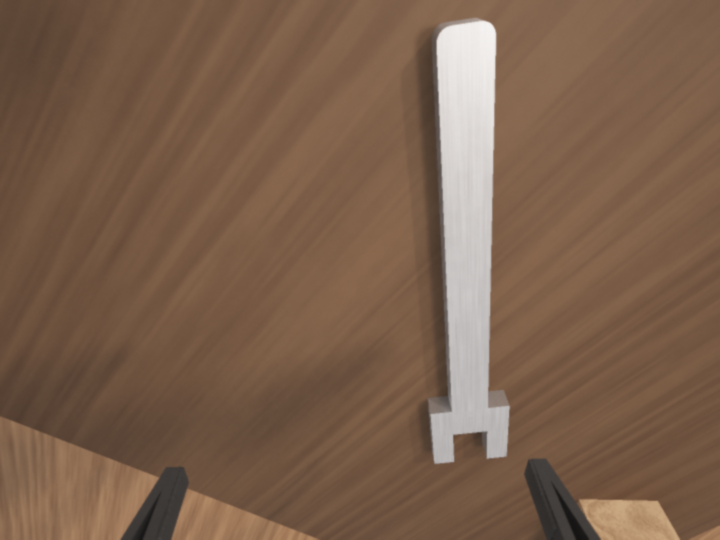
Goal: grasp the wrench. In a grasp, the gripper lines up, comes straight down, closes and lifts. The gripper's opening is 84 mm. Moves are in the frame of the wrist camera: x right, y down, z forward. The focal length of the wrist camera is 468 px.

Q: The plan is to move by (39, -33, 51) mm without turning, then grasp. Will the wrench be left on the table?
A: No.

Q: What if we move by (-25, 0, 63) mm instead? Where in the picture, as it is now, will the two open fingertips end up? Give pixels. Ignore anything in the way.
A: (183, 402) and (403, 397)
